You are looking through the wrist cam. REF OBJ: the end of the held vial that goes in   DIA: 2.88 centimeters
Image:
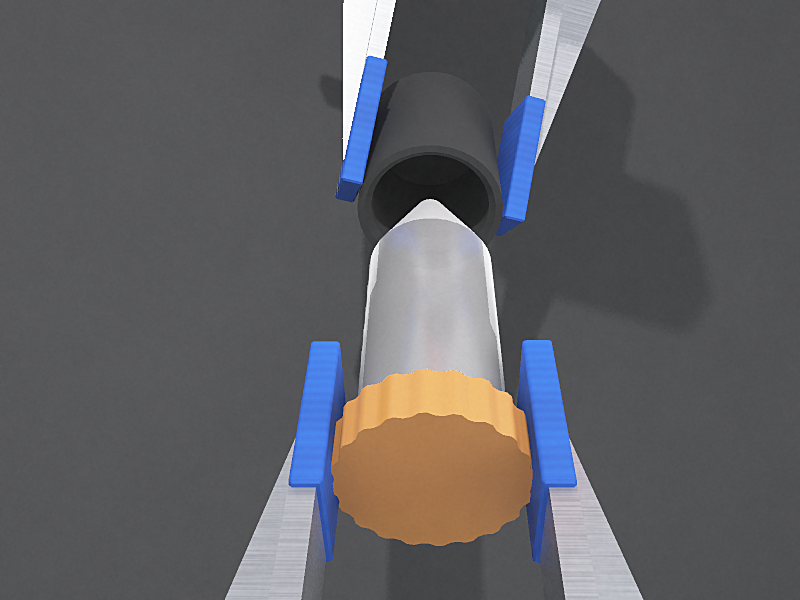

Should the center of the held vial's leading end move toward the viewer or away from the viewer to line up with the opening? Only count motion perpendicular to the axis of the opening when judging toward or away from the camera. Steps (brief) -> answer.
Leading end at (430, 211), opening at (429, 210)
Gap along the axis ≈ 2.5 mm
Pushed straight in, it lands at (430, 206)
Its miss has a component of 4.6 px toward the viewer
Scale that way ≈ 3.24 px/mm
Offset = 4.6 / 3.24 = 1.4 mm
Answer: Away
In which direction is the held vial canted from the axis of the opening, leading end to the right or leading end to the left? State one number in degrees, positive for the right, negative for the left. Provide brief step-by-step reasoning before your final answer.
Leading end at (430, 211)
50 mm back along its center line: (431, 336)
If it were straight, that would be at (430, 336)
The difference has a component of 0.9 px to the right
At about 4.7 px/mm, that's 0.9 / 4.7 = 0.2 mm
Its back end leans asin(0.2 / 50) = 0° that way
Answer: 0
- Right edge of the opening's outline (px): (489, 210)
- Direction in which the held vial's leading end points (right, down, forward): [0.02, -0.62, 0.78]
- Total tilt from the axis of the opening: 0 degrees
